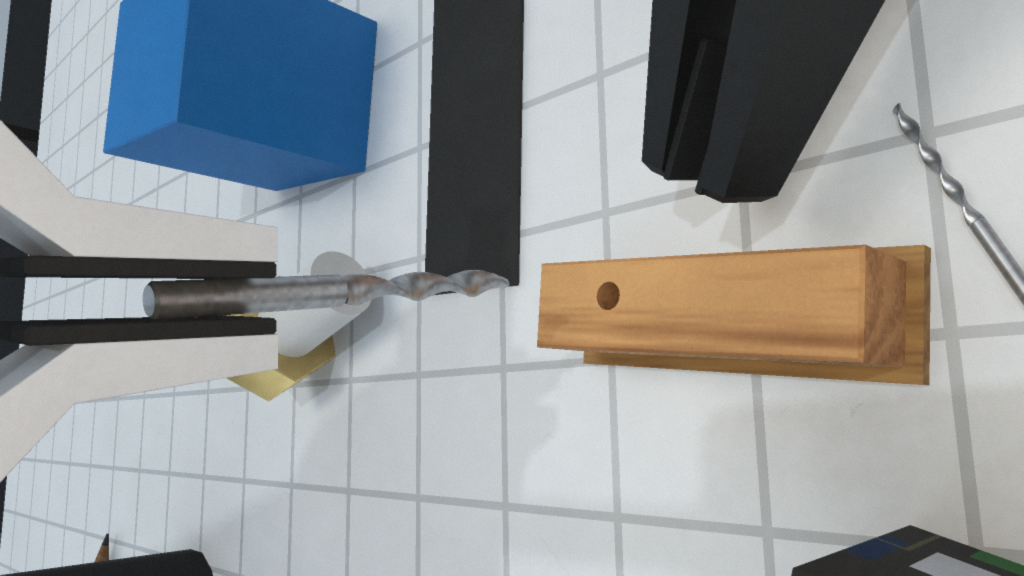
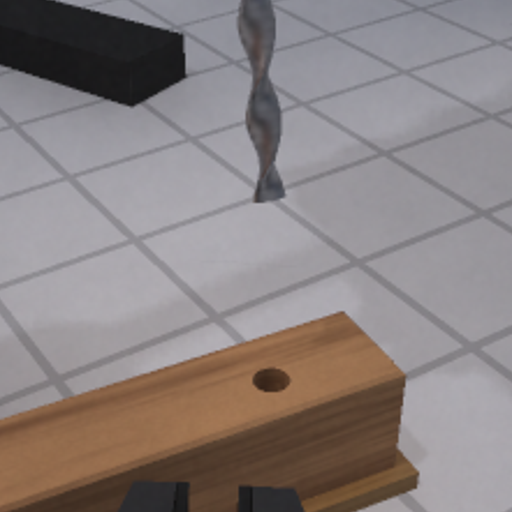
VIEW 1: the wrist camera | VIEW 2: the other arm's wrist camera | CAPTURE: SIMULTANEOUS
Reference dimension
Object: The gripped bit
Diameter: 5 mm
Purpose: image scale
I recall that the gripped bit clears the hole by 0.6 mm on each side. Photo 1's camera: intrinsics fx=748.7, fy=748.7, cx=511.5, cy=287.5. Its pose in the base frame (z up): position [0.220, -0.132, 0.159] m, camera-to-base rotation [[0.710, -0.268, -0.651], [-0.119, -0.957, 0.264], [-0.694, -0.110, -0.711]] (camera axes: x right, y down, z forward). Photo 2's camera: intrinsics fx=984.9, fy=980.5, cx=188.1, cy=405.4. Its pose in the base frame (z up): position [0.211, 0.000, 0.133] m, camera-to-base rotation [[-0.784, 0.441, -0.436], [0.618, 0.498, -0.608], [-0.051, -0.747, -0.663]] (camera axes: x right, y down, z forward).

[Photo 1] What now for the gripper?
Tilt the gripped bit's rear end 9° toward the top of the picture, pivoting on its leading end. Shift the gripped bit 0.9 mm toward the top of the picture. Then guide it straight in.

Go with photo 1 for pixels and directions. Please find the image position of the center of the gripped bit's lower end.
(499, 282)

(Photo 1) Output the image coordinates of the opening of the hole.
(608, 295)

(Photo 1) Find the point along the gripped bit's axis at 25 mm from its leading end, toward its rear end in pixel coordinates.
(392, 287)

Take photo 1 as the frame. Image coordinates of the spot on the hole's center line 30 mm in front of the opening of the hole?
(514, 279)

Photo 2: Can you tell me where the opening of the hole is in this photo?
(271, 380)

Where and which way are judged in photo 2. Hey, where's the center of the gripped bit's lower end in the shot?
(269, 198)

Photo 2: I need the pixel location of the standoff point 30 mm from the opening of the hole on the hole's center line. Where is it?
(272, 224)

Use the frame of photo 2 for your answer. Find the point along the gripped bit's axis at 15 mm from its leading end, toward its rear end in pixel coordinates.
(261, 94)

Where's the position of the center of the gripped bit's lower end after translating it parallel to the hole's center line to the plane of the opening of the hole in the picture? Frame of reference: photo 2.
(268, 377)

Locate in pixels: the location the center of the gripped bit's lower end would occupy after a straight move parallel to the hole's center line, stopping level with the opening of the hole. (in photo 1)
(608, 299)

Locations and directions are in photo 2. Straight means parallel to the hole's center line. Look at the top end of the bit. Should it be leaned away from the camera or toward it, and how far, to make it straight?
Toward the camera, 8 degrees

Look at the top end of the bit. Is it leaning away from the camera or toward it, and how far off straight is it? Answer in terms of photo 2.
Away from the camera, 8 degrees
